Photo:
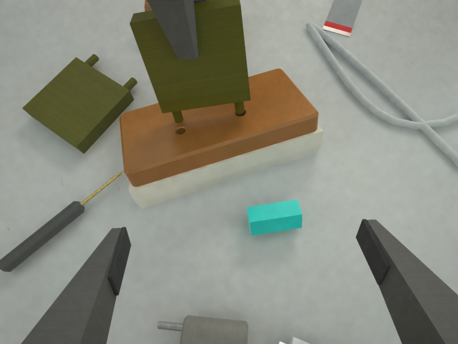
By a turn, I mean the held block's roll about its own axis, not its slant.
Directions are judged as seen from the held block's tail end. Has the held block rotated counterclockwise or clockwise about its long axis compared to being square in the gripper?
counterclockwise
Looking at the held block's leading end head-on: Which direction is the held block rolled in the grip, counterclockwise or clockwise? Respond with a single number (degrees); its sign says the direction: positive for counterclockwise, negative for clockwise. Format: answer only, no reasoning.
-18
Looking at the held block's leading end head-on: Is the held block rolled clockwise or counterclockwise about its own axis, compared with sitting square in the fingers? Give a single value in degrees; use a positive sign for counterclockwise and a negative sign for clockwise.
-18
